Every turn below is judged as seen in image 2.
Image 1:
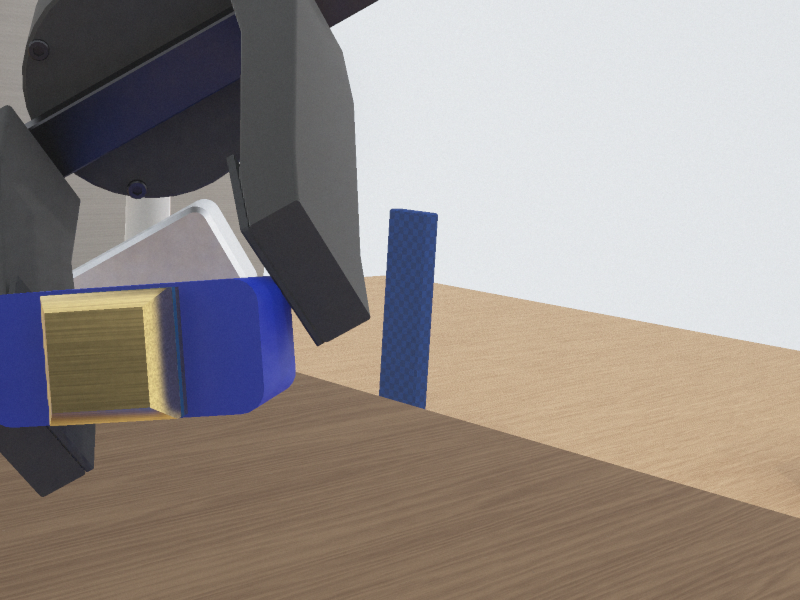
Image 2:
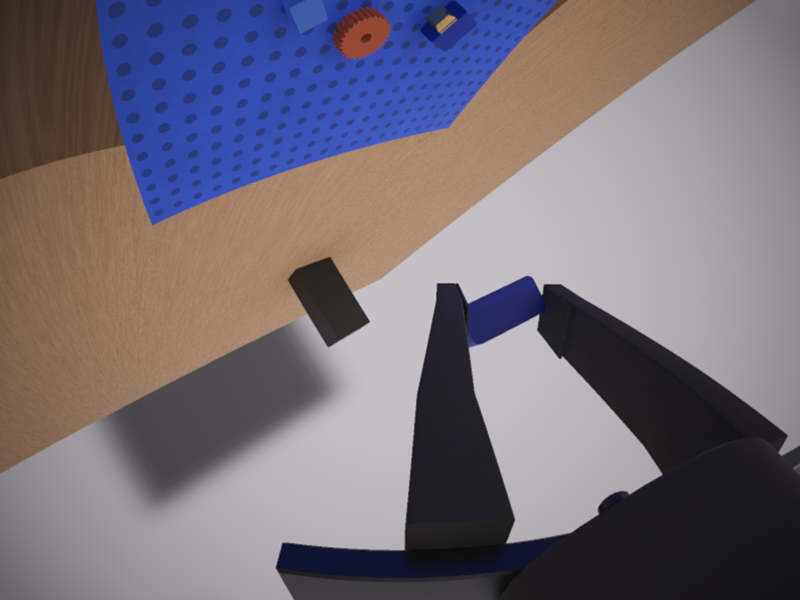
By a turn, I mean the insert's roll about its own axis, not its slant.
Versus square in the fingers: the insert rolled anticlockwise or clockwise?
anticlockwise
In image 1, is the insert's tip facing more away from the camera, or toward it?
toward
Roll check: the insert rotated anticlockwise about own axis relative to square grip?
yes
